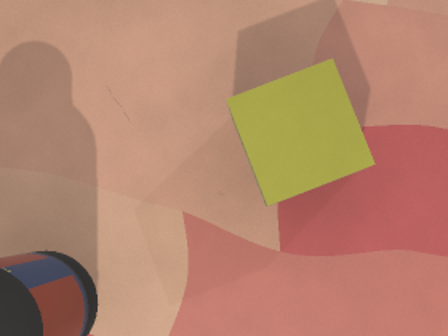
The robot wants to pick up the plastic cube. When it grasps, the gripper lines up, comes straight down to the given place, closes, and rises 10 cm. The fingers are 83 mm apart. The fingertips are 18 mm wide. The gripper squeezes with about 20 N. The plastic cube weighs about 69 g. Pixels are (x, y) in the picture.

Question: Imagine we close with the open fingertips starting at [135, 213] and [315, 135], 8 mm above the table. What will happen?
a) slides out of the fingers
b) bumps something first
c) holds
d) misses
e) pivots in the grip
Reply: b
